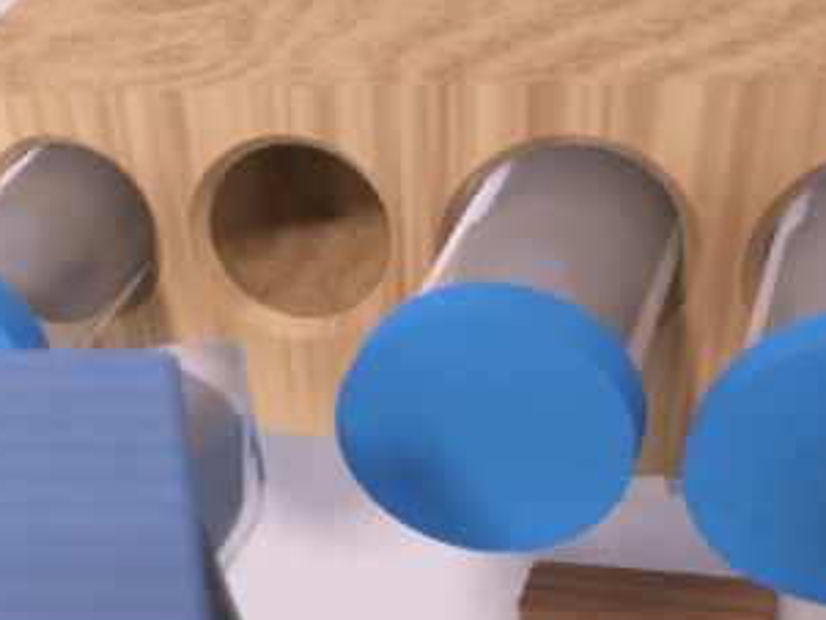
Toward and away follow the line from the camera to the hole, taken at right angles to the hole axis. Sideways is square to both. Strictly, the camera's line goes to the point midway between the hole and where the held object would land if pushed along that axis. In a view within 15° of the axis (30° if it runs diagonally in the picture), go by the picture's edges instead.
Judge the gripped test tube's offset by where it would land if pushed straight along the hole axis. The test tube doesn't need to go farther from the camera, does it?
Yes, it does.
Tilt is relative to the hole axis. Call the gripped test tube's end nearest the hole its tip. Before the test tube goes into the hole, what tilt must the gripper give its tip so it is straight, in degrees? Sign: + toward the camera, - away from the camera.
+7°
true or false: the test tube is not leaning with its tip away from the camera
false
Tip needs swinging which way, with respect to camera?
Toward the camera.
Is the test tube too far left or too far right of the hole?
right
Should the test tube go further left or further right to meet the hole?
left
